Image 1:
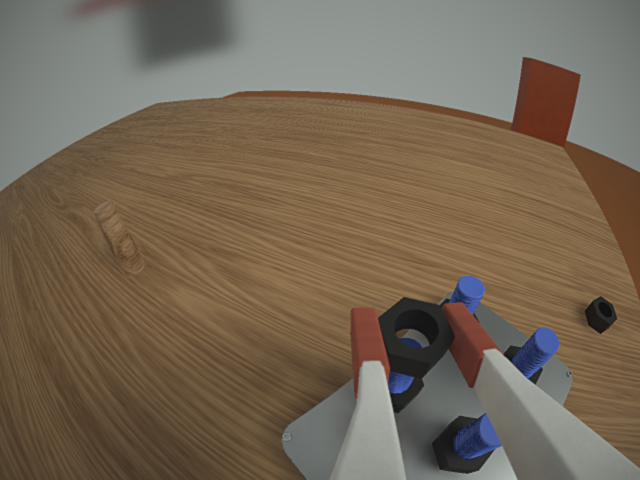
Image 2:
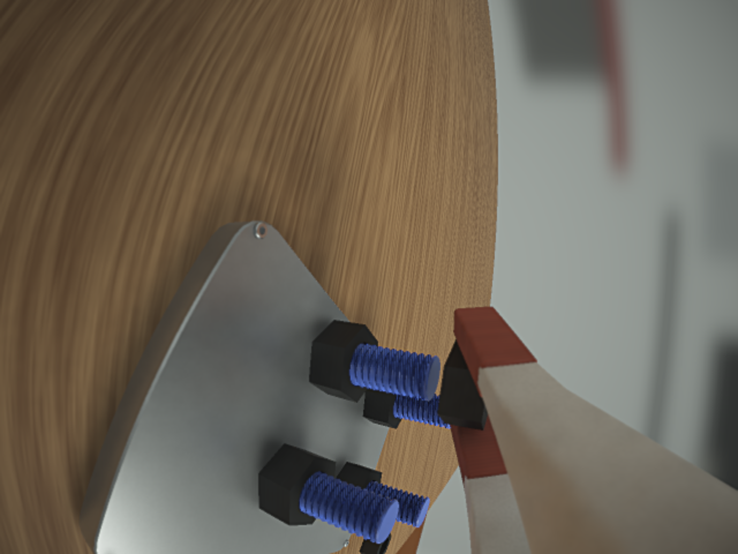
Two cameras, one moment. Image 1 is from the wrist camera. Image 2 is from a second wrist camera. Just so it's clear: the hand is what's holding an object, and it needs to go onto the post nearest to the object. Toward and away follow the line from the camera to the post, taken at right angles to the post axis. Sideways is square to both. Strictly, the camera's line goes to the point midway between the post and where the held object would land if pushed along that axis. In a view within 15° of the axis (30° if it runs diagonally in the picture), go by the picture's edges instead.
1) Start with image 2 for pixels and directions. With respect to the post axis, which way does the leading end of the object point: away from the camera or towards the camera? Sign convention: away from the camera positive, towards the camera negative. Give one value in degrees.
0
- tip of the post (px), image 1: [406, 352]
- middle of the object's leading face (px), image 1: [409, 346]
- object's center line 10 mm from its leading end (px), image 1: [414, 333]
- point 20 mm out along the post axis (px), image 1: [417, 326]
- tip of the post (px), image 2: [434, 378]
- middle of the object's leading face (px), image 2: [450, 381]
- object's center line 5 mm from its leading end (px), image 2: [465, 384]
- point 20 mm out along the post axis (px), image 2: [493, 387]
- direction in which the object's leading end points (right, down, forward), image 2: [-0.88, -0.07, 0.46]
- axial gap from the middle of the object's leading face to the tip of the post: 5.6 mm
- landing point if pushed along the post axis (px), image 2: [433, 378]
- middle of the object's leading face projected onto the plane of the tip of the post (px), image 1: [406, 353]
